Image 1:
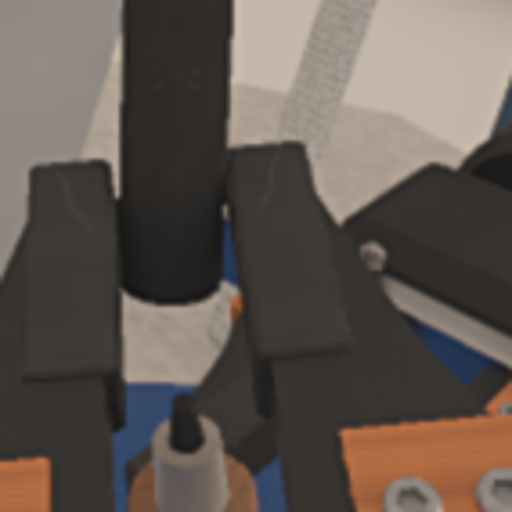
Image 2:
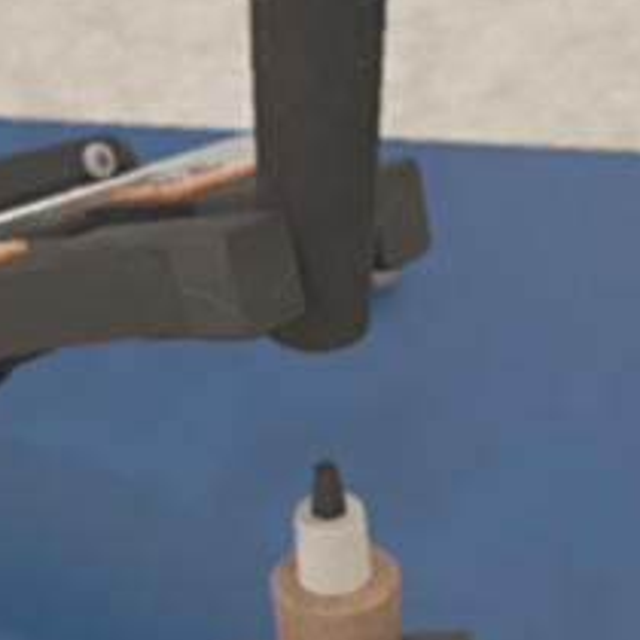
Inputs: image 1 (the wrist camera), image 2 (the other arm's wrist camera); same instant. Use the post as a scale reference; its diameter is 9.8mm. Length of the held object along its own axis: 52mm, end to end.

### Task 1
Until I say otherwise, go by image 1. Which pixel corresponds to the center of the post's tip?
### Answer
(182, 401)
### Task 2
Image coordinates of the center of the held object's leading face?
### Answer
(169, 282)
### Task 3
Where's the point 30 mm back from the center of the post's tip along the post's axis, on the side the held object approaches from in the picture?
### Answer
(164, 208)
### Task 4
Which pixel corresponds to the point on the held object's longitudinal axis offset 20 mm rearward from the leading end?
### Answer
(174, 125)
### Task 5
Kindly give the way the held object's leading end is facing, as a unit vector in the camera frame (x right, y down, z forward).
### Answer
[-0.03, 0.97, 0.25]
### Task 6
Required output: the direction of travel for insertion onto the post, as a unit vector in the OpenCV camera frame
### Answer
[0.08, 0.89, 0.44]
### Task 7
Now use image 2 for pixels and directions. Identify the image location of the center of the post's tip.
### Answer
(325, 466)
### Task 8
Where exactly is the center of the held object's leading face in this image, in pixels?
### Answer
(316, 322)
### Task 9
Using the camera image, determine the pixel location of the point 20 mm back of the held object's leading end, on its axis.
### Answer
(316, 157)
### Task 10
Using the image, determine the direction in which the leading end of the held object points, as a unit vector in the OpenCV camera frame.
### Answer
[0.00, 0.70, 0.71]
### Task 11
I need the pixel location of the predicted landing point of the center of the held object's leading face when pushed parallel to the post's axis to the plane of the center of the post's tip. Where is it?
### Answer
(327, 465)
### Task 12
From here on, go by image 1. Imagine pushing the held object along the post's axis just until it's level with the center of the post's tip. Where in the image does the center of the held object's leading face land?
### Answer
(181, 401)
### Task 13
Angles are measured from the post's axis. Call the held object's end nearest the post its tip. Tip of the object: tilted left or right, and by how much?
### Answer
Left by 7°
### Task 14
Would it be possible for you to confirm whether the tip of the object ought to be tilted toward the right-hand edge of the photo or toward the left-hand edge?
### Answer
It ought to be tilted toward the right-hand edge.
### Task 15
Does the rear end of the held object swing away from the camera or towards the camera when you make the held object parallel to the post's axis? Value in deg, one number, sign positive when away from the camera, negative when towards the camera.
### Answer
-12
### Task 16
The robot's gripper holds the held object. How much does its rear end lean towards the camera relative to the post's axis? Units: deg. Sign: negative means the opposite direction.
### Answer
-12
